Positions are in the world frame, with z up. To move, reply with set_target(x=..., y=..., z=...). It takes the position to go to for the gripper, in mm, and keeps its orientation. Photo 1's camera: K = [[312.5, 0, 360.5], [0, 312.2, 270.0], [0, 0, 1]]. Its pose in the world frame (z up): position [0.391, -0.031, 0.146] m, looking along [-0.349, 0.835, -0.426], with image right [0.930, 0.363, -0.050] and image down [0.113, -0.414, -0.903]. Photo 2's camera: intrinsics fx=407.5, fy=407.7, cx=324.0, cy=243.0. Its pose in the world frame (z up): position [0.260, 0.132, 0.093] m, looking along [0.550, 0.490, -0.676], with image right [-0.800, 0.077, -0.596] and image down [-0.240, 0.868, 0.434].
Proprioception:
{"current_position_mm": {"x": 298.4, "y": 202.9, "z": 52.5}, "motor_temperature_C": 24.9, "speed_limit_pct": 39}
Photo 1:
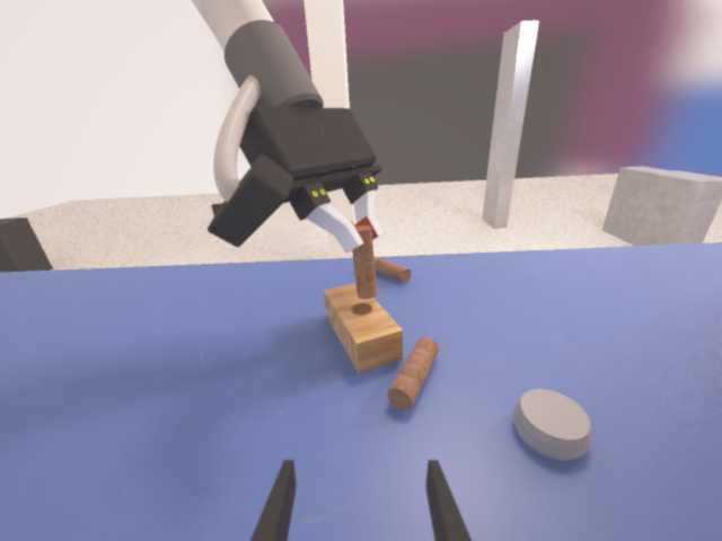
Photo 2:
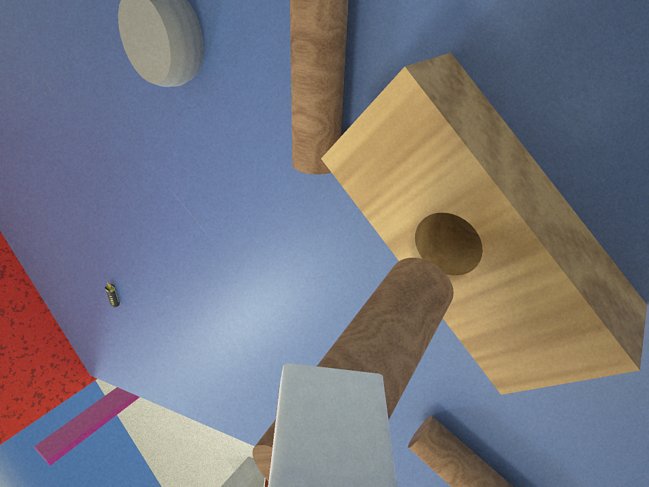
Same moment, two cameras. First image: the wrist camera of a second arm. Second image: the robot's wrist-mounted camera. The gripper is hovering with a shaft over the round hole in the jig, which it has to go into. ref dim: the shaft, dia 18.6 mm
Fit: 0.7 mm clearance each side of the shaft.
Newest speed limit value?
39%
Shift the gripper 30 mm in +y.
set_target(x=298.4, y=232.9, z=52.5)
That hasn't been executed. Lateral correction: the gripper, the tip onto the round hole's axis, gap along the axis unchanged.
set_target(x=295.6, y=194.1, z=52.5)
